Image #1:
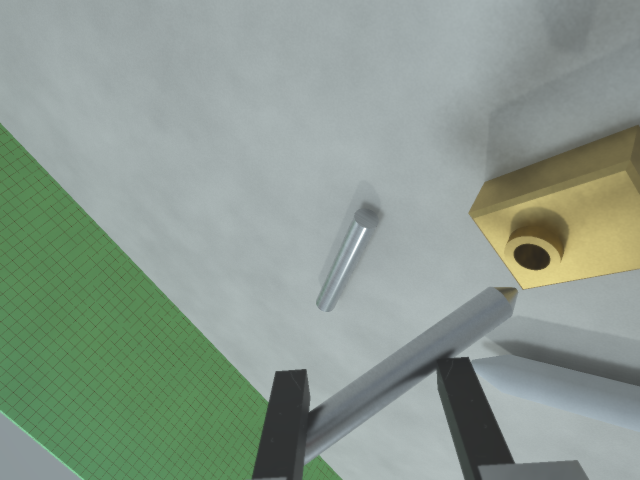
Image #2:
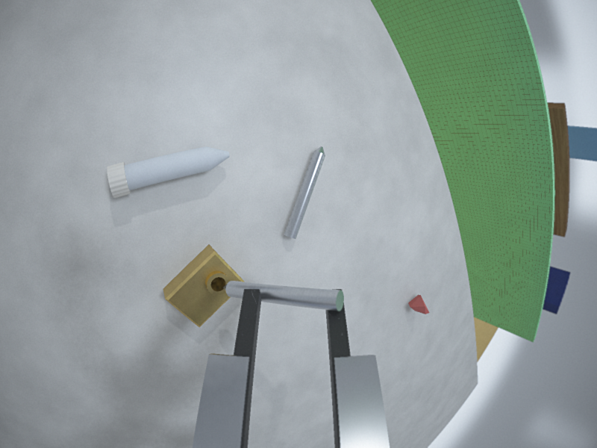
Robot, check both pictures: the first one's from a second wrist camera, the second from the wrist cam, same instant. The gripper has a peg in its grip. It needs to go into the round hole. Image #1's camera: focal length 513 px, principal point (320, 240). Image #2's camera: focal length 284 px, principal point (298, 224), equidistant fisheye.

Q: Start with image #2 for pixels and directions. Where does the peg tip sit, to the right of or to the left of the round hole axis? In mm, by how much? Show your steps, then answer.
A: Tip at (224, 287), round hole at (218, 284)
Gap along the axis ≈ 12.5 mm
Pushed straight in, it lands at (219, 280)
Its miss has a component of 1.7 px to the right
Scale that way ≈ 1.42 px/mm
Offset = 1.7 / 1.42 = 1.2 mm
Answer: Right, 1.2 mm
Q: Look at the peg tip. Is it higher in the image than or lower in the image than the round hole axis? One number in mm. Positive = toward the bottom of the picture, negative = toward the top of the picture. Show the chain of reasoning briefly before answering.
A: Tip at (224, 287), round hole at (218, 284)
Gap along the axis ≈ 12.5 mm
Pushed straight in, it lands at (219, 280)
Its miss has a component of 3.4 px toward the top of the picture
Scale that way ≈ 1.35 px/mm
Offset = 3.4 / 1.35 = 2.5 mm
Answer: -2.5
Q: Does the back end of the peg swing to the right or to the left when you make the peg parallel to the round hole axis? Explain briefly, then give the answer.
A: Tip at (224, 287)
50 mm back along its center line: (291, 296)
If it were straight, that would be at (253, 326)
The difference has a component of 45.8 px to the right
At about 1.82 px/mm, that's 45.8 / 1.82 = 25.2 mm
Its back end leans asin(25.2 / 50) = 30° that way, so its tip points to the left
Answer: Left
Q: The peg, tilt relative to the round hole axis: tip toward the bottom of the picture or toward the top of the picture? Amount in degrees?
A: Down, 9°
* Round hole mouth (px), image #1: (531, 257)
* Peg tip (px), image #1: (515, 290)
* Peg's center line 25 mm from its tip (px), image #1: (448, 337)
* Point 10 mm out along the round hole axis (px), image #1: (523, 279)
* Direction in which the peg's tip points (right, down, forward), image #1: [0.83, -0.52, 0.19]
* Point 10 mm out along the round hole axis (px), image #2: (222, 290)
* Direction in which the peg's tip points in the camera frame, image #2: [-0.86, 0.04, 0.51]
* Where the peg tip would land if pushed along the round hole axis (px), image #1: (526, 262)
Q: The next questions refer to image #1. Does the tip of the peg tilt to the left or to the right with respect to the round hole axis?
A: Right
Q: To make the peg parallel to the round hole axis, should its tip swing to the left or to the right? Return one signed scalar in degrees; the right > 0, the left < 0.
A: -29
